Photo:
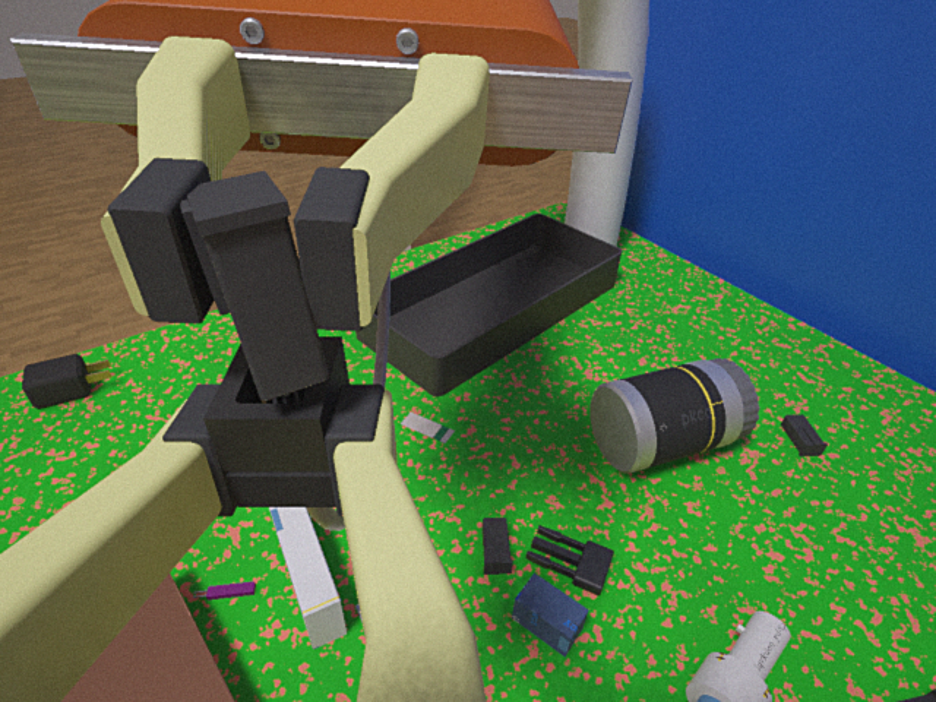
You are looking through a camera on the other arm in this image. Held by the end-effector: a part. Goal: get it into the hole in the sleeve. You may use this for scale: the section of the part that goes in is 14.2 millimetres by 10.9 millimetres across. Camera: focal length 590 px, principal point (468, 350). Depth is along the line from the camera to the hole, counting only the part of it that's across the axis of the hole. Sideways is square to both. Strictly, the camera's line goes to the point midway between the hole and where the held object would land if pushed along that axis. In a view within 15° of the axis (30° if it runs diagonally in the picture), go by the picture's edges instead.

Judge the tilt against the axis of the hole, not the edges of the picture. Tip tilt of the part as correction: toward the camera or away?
As correction, the tip should be tilted 5° away from the camera.

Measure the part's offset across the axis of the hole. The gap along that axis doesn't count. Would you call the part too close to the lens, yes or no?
Yes

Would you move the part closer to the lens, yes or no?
No

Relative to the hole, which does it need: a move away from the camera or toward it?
away

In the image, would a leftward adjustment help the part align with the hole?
Yes

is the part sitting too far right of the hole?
yes

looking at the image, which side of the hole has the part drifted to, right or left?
right

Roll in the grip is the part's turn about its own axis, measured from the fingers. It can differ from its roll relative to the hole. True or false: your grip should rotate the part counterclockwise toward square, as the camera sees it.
False

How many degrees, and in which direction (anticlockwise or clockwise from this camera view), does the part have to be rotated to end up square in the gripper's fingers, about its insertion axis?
26°, clockwise

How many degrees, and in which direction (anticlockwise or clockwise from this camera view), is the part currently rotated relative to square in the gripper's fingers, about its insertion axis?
26°, anticlockwise

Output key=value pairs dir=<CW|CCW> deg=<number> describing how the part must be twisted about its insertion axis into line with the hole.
dir=CW deg=27

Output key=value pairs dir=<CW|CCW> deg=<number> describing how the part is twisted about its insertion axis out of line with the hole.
dir=CCW deg=27

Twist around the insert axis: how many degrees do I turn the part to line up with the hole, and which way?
27°, clockwise

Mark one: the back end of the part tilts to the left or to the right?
left
